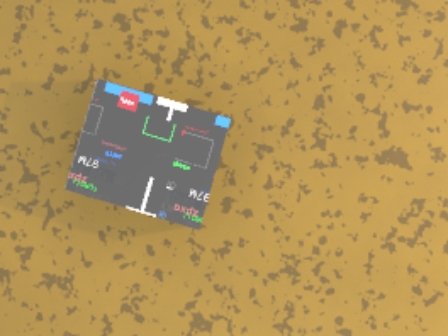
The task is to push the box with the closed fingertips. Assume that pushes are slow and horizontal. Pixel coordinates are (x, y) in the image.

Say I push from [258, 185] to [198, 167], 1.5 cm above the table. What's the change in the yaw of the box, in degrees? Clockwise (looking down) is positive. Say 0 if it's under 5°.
0
